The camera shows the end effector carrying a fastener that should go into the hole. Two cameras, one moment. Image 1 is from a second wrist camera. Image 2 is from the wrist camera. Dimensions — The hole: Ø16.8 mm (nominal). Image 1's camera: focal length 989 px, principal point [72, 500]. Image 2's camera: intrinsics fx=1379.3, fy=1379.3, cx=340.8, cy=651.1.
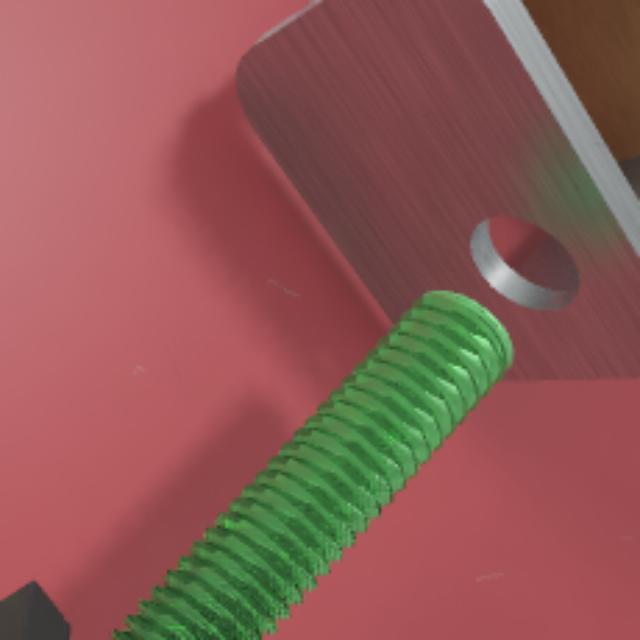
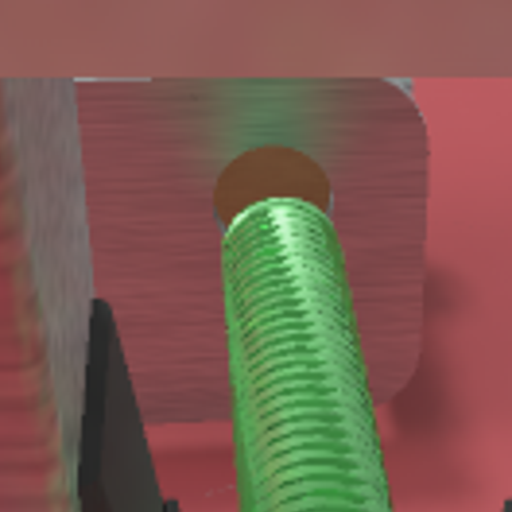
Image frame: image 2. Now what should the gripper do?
It's lined up and straight, so guide it straight in.
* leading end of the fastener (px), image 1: [465, 331]
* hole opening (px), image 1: [523, 264]
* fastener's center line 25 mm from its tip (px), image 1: [350, 458]
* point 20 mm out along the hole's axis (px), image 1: [434, 361]
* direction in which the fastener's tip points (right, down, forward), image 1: [0.68, -0.71, 0.17]
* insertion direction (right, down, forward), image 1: [0.69, -0.70, 0.18]
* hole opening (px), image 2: [273, 204]
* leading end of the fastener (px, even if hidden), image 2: [281, 250]
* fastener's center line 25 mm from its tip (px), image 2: [294, 351]
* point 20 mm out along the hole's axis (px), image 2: [281, 275]
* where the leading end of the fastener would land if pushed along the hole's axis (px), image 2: [275, 204]
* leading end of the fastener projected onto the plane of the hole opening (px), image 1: [524, 266]
